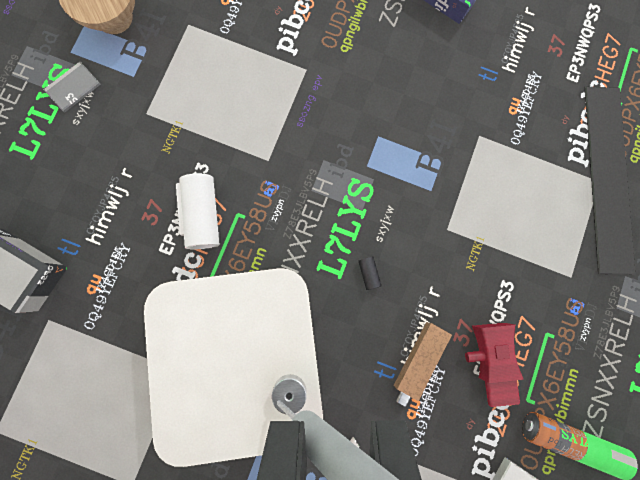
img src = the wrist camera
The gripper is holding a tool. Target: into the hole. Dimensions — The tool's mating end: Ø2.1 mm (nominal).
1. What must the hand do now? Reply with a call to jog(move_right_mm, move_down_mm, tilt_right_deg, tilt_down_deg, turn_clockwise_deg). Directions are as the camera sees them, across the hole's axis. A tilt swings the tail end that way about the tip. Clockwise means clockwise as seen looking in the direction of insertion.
jog(4.8, -1.3, -20, 0, 0)
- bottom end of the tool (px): [277, 401]
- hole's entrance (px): [289, 396]
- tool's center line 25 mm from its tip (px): [296, 419]
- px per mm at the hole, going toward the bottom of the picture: 2.5
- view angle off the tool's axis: 22 deg
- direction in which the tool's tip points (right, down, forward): [-0.37, 0.12, 0.92]

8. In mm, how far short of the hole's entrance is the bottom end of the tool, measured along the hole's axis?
Hard to tell when looking along the axis: probably 0 to 15 mm. A look from the side would settle it.
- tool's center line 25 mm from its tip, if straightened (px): [272, 421]
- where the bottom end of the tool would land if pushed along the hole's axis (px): [277, 400]
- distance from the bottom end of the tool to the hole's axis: 5.0 mm
